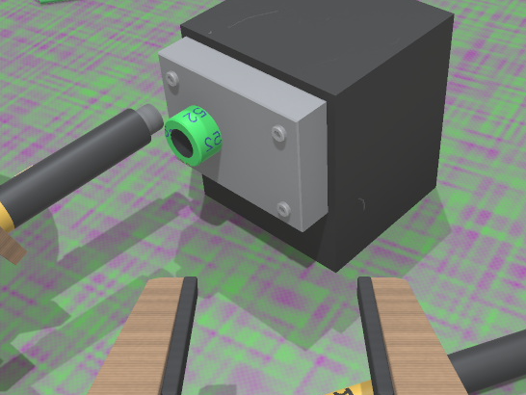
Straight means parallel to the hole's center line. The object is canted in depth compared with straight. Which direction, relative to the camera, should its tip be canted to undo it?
Away from the camera
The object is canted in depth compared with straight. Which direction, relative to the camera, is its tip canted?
Toward the camera
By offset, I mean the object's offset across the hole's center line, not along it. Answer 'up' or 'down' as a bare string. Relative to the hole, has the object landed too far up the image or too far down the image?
up
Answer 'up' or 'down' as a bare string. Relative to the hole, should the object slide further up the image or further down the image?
down
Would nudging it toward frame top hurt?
Yes
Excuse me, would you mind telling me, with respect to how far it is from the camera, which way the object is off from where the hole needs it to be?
Too far from the camera
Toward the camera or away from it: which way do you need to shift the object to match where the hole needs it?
Toward
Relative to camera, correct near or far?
Near
